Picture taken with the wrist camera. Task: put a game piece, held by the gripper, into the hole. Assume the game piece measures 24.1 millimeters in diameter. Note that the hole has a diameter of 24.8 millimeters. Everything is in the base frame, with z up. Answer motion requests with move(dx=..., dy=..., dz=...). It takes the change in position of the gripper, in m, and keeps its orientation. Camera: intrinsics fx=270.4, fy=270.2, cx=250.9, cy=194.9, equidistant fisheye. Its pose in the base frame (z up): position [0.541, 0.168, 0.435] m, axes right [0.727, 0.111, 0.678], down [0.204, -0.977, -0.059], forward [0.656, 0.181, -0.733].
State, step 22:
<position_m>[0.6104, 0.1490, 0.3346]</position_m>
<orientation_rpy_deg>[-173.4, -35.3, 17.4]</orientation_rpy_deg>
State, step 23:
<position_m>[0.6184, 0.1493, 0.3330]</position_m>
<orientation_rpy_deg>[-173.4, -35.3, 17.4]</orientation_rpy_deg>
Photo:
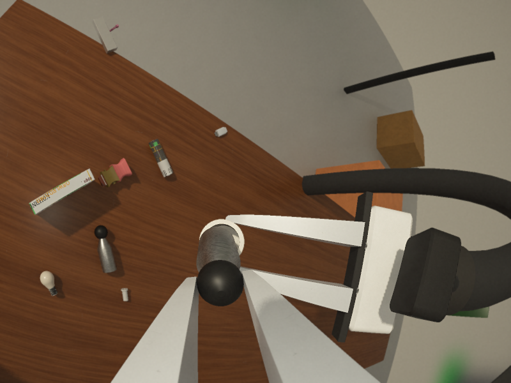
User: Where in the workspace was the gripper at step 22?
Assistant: [0.6104, 0.1490, 0.3346]
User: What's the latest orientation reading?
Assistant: [-173.4, -35.3, 17.4]
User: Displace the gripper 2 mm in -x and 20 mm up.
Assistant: move(dx=-0.0020, dy=0.0000, dz=0.0200)
